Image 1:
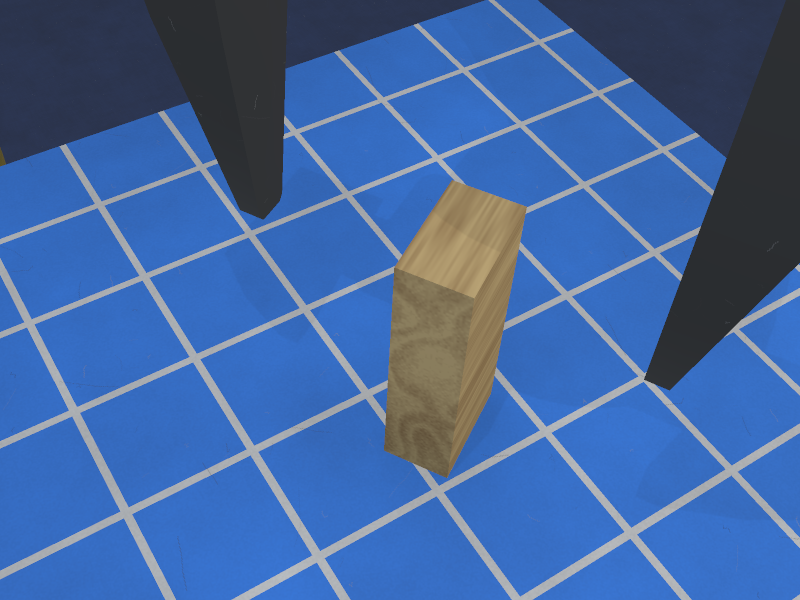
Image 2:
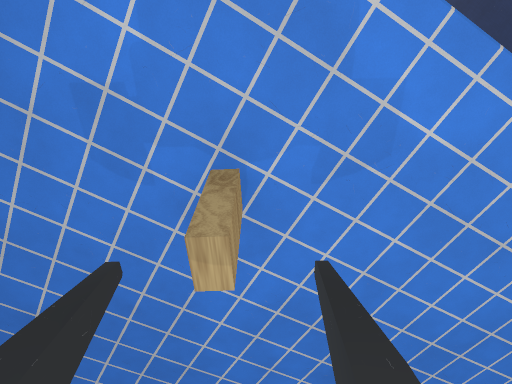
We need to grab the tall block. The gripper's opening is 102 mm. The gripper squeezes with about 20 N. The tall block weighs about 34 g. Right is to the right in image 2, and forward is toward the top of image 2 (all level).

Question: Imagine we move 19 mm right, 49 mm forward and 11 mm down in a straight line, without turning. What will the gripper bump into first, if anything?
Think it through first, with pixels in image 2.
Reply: Path of the gripper's tip: (217, 266) to (253, 172)
Height above the table: 73 mm to 61 mm
Nothing is in the way.
Answer: Nothing
